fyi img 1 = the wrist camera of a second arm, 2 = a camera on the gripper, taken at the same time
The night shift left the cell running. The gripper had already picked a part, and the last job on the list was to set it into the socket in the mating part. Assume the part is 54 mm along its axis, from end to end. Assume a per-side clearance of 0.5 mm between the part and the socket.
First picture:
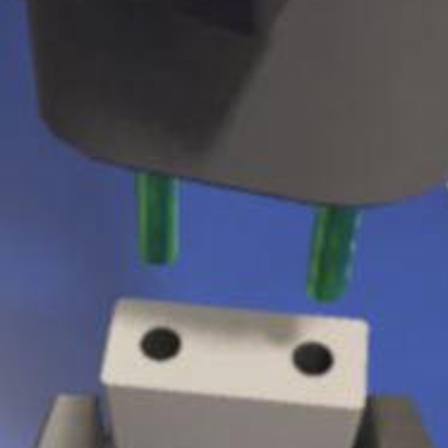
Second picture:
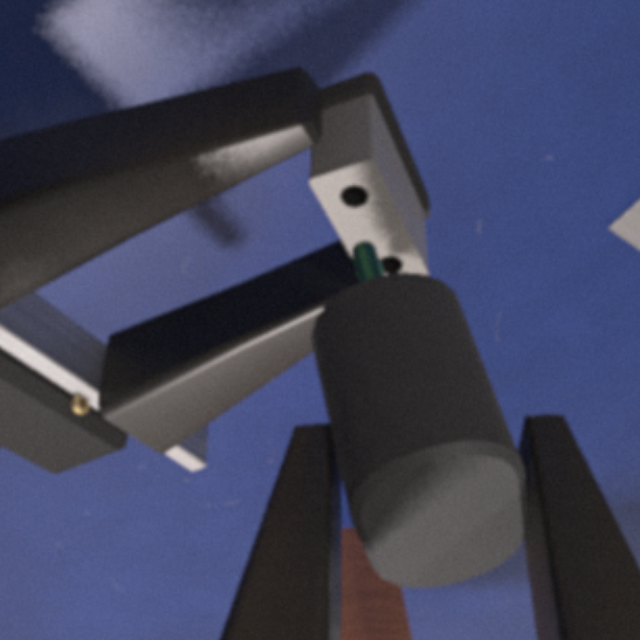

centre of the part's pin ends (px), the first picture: (240, 274)
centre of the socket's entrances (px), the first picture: (236, 351)
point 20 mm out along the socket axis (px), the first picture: (243, 240)
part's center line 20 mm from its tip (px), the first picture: (251, 101)
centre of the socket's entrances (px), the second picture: (373, 232)
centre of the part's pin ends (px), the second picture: (373, 287)
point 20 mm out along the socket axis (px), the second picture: (375, 308)
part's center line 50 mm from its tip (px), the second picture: (440, 507)
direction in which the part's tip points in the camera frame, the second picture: [-0.23, -0.80, 0.56]
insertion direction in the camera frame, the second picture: [-0.05, -0.86, 0.51]
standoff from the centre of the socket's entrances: 15 mm
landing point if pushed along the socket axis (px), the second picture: (372, 232)
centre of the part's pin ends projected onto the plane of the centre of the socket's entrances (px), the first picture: (235, 352)
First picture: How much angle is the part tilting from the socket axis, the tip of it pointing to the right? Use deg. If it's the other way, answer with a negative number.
-0.3
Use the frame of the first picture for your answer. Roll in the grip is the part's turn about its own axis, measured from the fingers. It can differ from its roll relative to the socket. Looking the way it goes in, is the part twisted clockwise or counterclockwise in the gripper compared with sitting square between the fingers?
It's twisted counterclockwise in the gripper.
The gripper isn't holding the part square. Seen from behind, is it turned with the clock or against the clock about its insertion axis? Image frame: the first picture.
It's turned against the clock.
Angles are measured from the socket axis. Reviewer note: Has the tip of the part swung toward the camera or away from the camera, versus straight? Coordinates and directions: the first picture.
The tip has swung 11.5° toward the camera.
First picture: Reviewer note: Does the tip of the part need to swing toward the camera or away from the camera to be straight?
The tip needs to swing 11.5° away from the camera.
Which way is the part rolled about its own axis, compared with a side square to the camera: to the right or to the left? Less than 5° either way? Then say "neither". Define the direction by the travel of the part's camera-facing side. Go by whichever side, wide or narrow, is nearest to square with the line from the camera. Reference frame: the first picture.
left
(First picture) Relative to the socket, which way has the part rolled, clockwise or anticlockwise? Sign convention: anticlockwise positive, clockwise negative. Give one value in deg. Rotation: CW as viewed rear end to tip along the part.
-10.7
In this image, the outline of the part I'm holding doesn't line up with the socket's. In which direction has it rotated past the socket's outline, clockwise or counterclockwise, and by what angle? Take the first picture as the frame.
Clockwise, 10.7°.
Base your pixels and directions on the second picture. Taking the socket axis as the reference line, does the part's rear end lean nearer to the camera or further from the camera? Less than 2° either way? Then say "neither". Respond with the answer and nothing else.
nearer
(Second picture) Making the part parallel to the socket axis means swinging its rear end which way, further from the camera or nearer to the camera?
further
